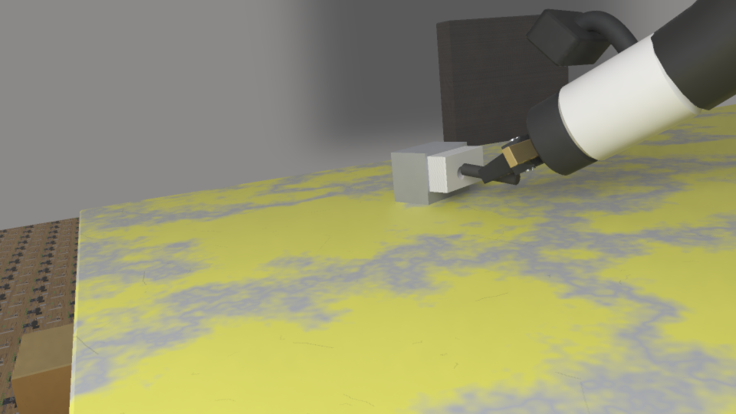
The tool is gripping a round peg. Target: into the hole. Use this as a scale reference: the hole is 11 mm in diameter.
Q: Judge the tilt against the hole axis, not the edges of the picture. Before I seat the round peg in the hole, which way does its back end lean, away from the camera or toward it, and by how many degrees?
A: Away from the camera, by 4.3 degrees.
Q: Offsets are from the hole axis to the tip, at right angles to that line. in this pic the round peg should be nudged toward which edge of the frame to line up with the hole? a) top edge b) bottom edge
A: b
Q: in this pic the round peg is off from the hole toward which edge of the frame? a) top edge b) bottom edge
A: a
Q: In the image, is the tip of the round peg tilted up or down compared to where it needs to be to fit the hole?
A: up
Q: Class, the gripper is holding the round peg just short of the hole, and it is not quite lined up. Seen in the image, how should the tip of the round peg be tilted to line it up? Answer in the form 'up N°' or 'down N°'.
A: down 6.7°
